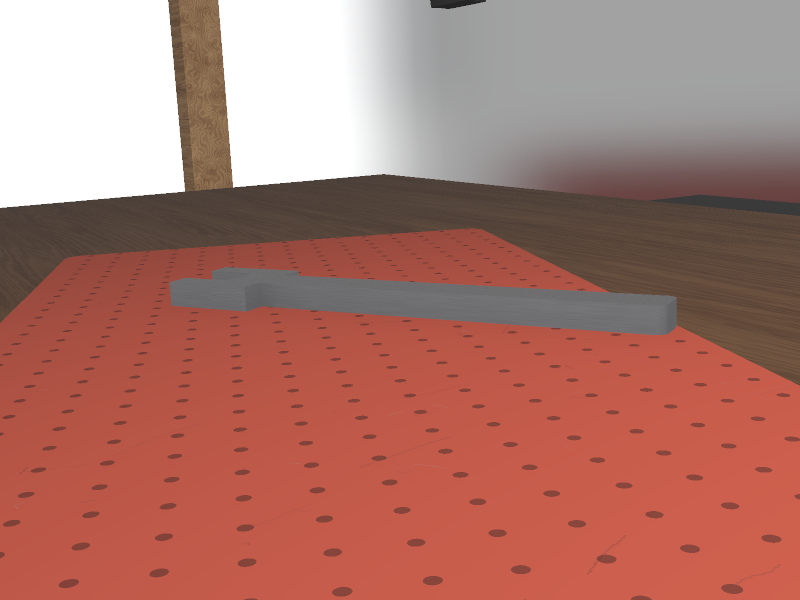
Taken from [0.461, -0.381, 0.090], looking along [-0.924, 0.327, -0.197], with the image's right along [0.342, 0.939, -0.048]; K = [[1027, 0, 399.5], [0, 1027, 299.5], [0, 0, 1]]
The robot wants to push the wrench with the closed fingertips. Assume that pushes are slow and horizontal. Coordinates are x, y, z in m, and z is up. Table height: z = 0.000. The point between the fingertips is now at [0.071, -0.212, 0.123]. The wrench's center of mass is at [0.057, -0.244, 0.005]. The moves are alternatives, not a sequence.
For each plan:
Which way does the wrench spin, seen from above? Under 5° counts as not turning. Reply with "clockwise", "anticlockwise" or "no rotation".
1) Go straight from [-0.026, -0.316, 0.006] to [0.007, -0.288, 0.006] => no rotation
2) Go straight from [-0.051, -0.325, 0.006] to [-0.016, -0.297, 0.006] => no rotation
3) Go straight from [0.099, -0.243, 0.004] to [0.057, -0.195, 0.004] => anticlockwise
